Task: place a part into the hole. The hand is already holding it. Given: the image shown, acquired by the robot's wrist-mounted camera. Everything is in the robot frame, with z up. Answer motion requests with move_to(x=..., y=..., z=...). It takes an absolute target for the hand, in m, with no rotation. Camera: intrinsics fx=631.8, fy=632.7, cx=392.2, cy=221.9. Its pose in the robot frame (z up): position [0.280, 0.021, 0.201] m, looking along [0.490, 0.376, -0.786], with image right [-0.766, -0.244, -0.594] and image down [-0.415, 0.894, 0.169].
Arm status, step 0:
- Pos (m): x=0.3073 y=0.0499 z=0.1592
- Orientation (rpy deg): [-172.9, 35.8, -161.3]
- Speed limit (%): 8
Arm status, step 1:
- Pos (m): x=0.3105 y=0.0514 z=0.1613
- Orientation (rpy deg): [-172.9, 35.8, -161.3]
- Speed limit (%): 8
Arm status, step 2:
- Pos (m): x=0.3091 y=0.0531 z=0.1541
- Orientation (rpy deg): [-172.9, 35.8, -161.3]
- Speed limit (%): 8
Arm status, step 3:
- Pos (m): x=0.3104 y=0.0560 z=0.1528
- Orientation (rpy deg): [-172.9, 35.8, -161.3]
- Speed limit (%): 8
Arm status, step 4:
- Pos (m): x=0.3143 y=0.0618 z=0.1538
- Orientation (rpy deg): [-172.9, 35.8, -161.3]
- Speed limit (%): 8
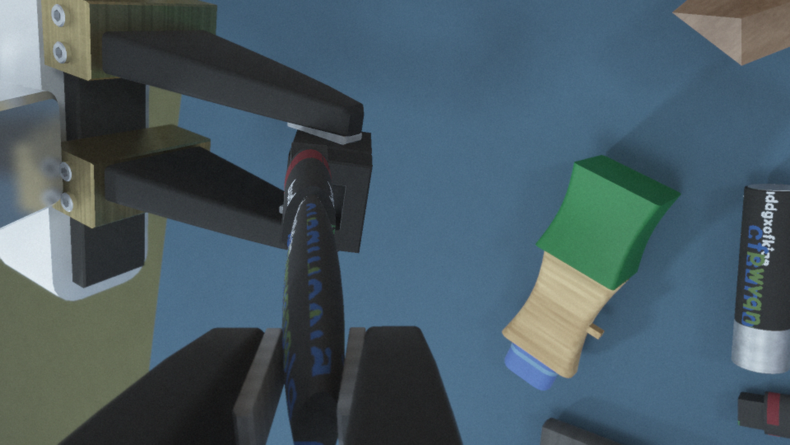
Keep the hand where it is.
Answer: move_to(x=0.3143, y=0.0618, z=0.1538)
